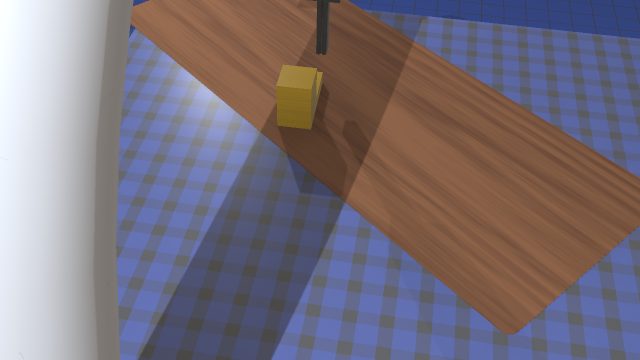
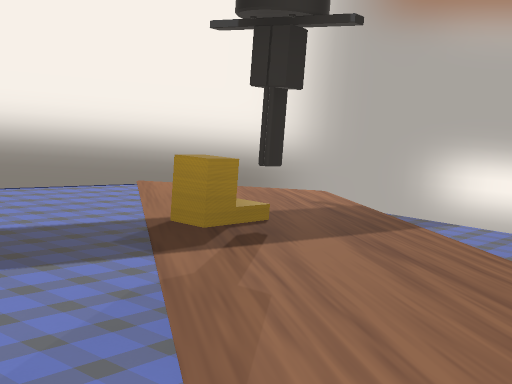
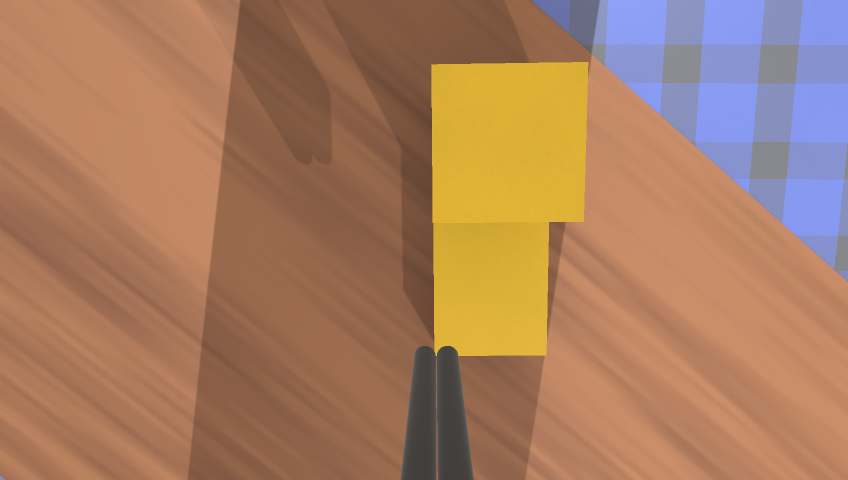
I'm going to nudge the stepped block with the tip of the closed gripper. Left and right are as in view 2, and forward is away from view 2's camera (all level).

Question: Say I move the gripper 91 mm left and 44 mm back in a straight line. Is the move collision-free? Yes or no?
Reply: No
